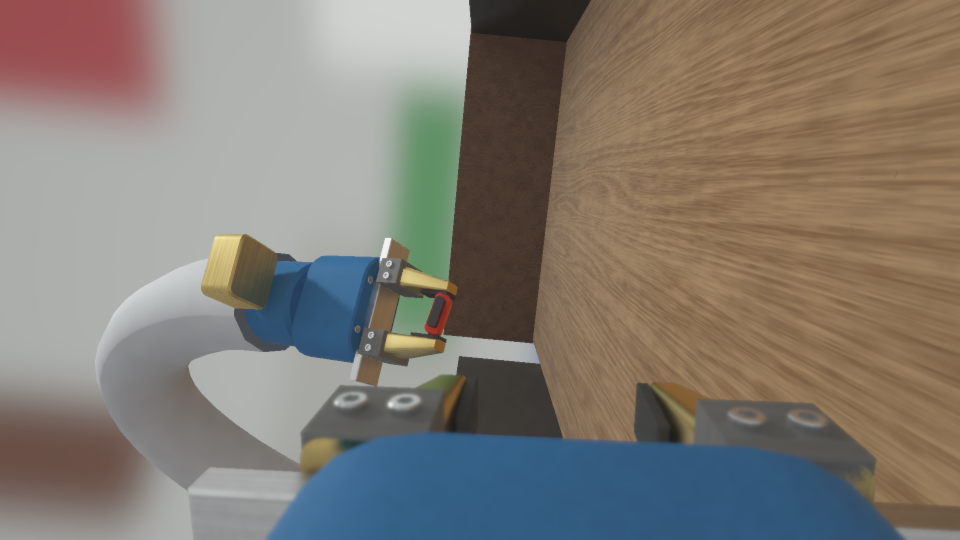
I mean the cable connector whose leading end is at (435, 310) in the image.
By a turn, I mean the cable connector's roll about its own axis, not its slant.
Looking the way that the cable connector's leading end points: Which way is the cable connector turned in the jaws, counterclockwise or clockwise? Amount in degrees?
7° counterclockwise
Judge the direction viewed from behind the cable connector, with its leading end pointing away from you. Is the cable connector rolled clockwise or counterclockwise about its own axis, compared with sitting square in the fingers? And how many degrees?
7° counterclockwise
